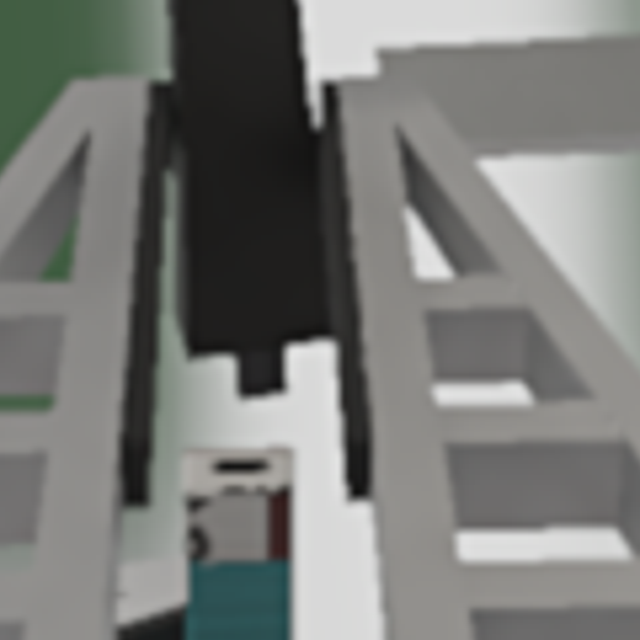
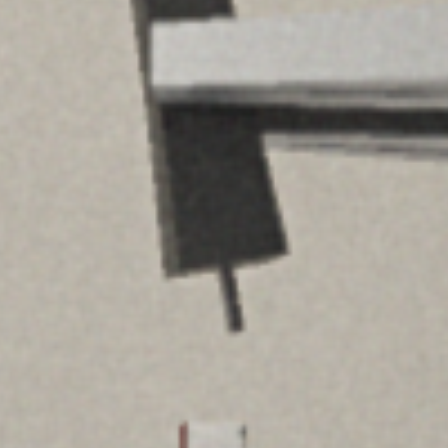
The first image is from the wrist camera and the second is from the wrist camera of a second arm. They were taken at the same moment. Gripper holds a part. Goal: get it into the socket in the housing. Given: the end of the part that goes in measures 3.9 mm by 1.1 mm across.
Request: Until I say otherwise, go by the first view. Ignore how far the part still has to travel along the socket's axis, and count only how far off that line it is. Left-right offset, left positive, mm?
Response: -1.7 mm
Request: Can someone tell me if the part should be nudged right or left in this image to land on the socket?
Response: It should be nudged left.
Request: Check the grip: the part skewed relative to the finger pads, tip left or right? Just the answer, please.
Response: right
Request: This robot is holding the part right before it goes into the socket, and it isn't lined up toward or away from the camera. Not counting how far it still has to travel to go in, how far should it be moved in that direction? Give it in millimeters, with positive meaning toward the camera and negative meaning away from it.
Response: -2.0 mm
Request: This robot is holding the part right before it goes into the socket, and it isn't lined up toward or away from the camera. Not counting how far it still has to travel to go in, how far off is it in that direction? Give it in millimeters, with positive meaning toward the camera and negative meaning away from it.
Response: +2.0 mm
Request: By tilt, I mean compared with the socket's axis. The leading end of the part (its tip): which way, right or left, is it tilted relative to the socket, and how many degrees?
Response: Right, 3.6°
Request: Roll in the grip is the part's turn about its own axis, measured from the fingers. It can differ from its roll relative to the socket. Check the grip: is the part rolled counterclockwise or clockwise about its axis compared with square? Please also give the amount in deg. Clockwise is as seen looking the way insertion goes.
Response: counterclockwise, 7.8°
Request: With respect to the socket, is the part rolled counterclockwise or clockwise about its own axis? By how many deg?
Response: counterclockwise, 8.1°
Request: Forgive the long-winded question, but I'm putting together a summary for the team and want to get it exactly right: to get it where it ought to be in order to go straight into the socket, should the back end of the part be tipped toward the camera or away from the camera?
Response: Toward
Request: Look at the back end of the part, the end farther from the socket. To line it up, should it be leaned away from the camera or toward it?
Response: Toward it
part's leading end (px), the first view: [263, 396]
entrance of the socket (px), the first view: [240, 466]
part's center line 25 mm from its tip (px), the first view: [237, 60]
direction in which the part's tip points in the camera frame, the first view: [0.05, 0.96, 0.29]
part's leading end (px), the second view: [236, 333]
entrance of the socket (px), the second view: [212, 423]
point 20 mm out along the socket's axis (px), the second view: [212, 180]
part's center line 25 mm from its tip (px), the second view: [185, 29]
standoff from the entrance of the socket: 7.6 mm
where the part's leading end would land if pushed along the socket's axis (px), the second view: [236, 424]
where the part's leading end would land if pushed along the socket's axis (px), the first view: [263, 482]
